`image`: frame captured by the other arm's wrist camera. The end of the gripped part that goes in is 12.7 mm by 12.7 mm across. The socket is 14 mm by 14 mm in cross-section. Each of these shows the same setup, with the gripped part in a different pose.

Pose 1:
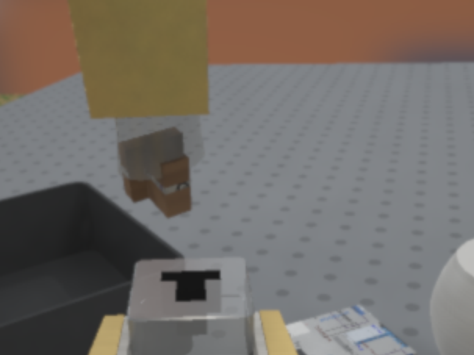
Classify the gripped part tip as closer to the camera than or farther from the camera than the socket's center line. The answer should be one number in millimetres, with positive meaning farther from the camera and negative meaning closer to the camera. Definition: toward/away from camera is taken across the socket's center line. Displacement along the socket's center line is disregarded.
0.8
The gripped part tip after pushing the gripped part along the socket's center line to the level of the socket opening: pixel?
(171, 284)

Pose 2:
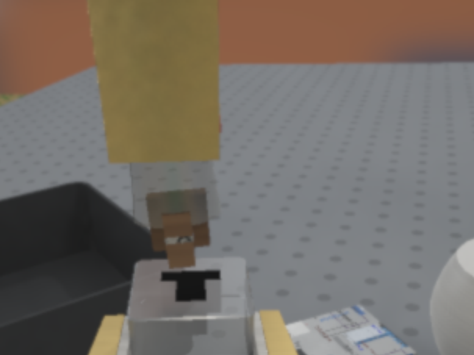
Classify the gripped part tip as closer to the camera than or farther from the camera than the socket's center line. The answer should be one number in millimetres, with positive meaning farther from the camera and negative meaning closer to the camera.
-2.0
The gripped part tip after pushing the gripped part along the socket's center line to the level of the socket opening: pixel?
(184, 290)

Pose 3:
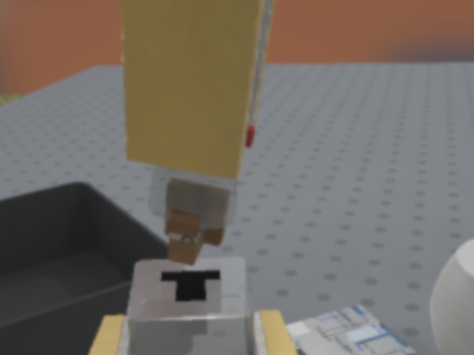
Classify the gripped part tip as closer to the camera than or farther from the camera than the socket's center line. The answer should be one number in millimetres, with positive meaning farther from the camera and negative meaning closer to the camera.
-1.9
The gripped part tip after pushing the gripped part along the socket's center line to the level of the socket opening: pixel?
(190, 289)

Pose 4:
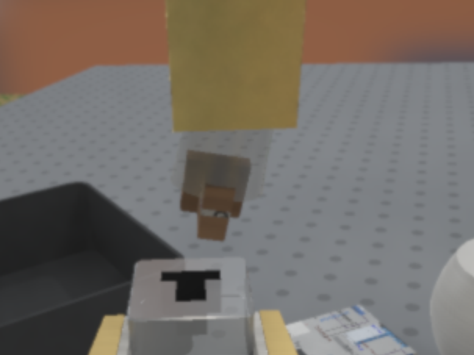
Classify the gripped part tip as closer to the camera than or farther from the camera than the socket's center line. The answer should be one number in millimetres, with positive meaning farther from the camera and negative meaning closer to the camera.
-3.7
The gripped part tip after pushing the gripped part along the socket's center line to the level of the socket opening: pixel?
(211, 292)

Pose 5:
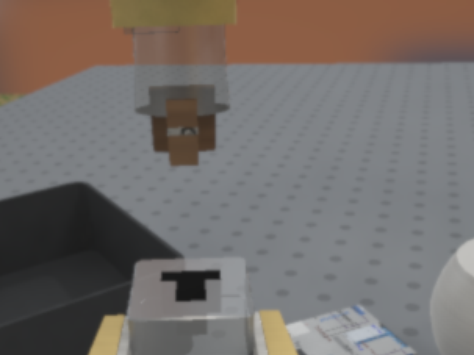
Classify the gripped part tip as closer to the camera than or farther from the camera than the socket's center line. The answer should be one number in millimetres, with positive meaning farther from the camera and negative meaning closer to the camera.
0.0
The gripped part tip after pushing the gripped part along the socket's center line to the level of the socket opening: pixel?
(190, 285)

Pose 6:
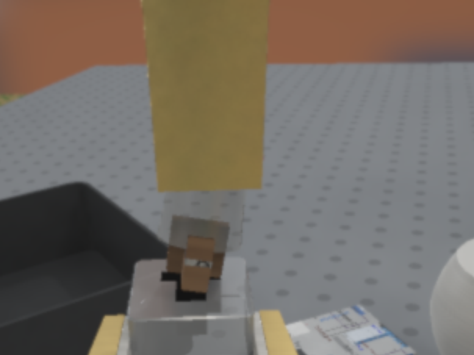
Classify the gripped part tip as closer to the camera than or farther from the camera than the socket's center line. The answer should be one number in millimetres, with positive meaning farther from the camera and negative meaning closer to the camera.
-2.2
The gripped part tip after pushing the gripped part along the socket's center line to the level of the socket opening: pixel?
(194, 290)

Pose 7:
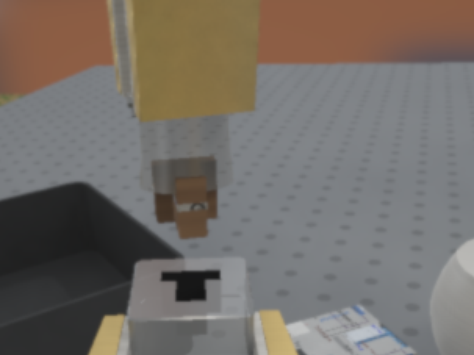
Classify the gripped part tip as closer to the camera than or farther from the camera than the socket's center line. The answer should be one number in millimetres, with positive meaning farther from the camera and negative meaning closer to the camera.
-5.6
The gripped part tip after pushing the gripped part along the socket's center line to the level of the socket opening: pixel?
(192, 297)

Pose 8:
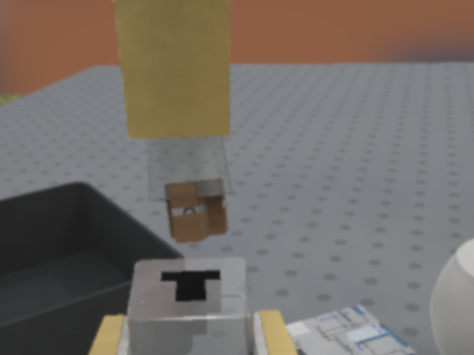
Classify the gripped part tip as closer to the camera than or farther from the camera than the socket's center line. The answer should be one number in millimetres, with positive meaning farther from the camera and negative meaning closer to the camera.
1.5
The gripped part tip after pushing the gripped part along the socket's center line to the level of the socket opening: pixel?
(197, 281)
